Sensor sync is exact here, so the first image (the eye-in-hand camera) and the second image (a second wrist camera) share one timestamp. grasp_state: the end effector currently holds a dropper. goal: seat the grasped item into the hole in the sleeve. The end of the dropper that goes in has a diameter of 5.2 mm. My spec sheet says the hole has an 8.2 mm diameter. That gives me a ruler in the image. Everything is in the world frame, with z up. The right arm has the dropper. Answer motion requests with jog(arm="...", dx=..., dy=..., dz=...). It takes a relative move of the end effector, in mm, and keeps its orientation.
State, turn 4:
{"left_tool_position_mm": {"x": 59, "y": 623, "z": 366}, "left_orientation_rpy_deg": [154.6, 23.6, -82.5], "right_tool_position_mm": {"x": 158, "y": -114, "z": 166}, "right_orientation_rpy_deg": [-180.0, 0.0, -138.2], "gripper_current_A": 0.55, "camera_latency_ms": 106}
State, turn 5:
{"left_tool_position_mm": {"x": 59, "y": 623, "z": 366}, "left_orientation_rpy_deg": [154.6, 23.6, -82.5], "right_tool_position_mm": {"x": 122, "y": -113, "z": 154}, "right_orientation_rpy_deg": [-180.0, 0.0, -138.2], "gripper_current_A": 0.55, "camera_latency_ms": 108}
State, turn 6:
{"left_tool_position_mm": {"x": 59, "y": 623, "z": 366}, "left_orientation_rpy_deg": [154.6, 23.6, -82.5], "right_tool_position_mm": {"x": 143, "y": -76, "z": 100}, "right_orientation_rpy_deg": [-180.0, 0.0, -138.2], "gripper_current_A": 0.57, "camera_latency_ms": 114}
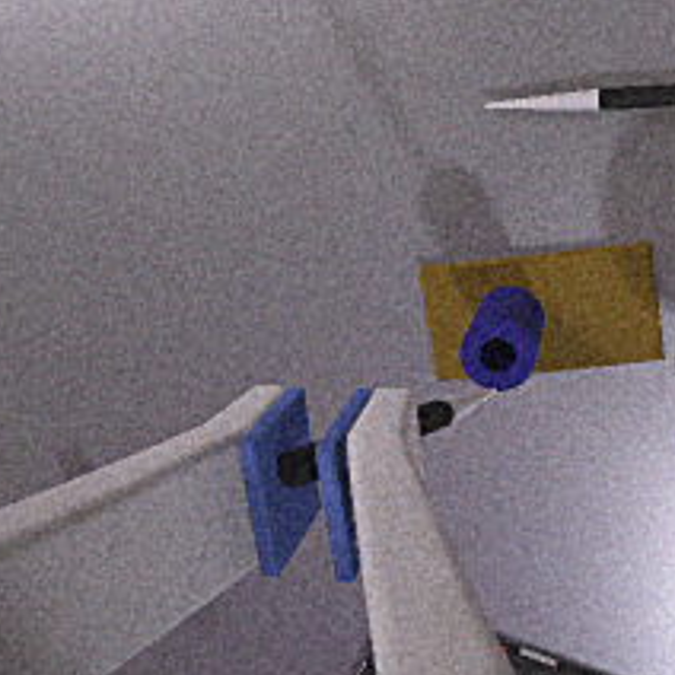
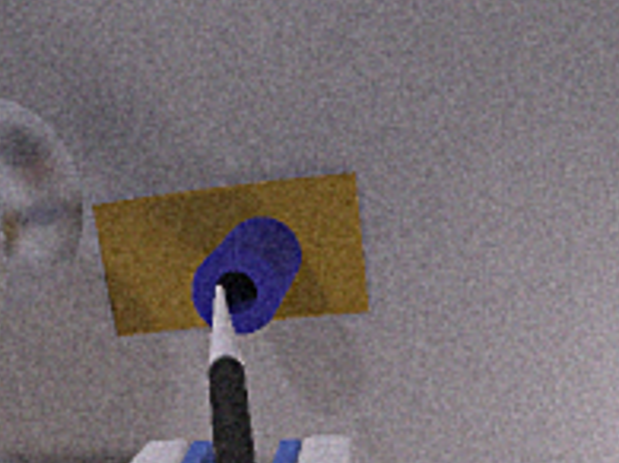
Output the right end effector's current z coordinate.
100 mm
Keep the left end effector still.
jog(arm="left", dx=0, dy=0, dz=0)
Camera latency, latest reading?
114 ms
